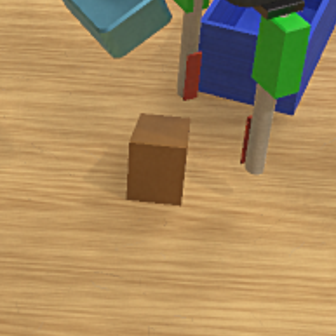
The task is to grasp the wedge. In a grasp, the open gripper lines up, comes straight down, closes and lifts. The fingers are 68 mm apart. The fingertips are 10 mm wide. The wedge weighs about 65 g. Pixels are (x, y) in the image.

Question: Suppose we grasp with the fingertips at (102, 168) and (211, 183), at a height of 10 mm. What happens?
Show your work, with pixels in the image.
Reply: Way in: clear.
The fingers overlap it by 32 mm from their tips.
Width at the pads: 33 mm
Once gripped, the pads press on it head-on.
Weight: about 65 g
Center of mass: (159, 152), 17 mm horizontally from the middle of where it's gripped
The pads can hold that.
Answer: It's held firmly, and lifts cleanly.
